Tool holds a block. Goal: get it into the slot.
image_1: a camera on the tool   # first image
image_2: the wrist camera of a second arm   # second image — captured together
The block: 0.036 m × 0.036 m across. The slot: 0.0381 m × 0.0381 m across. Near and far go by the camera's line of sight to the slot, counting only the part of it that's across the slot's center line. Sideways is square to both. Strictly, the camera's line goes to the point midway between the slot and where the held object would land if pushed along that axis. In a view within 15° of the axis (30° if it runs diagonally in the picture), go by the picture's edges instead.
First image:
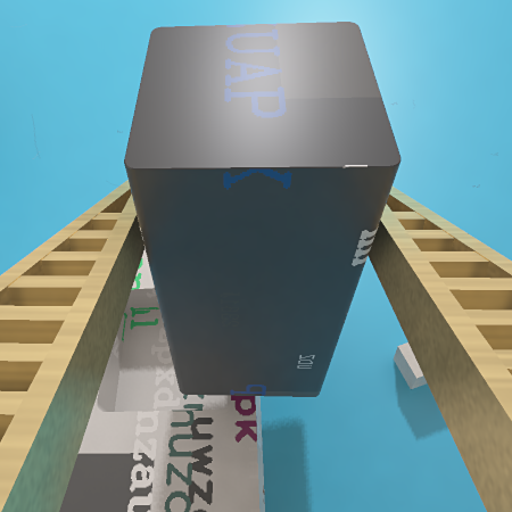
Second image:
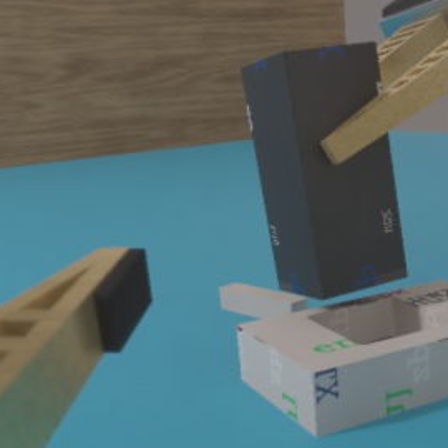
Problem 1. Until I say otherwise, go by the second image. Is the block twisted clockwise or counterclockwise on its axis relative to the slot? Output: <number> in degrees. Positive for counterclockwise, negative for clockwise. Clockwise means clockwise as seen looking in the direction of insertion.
-1
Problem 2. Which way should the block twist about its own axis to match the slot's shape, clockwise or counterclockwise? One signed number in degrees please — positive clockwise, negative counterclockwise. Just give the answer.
-1
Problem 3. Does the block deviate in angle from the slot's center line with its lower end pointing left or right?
right
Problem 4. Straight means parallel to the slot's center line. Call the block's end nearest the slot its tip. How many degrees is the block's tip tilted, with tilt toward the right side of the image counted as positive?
6°
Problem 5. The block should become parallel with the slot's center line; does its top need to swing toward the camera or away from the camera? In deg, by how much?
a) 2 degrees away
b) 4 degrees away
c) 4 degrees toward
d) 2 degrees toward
c
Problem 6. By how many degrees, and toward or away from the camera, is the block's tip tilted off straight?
4 degrees, toward the camera.
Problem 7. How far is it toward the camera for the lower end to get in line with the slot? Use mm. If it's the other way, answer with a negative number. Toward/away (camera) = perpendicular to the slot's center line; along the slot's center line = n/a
21.3
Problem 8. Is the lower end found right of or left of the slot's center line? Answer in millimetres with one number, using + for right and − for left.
-12.5
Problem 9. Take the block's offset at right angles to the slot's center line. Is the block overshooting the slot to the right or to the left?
left
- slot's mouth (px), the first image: (166, 343)
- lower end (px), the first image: (247, 331)
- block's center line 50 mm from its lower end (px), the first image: (251, 214)
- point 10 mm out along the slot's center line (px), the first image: (158, 330)
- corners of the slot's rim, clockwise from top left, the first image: (113, 290), (230, 283), (231, 409), (95, 412)
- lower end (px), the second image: (342, 283)
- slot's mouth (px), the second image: (378, 319)
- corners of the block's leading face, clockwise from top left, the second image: (277, 289), (358, 268), (410, 276), (322, 300)
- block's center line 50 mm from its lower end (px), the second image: (320, 145)
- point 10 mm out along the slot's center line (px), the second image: (377, 290)
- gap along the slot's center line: 7.3 mm
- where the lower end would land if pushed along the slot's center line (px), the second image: (342, 302)
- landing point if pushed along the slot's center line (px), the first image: (250, 341)
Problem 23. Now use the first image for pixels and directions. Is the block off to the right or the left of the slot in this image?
The right
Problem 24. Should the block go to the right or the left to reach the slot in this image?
The left
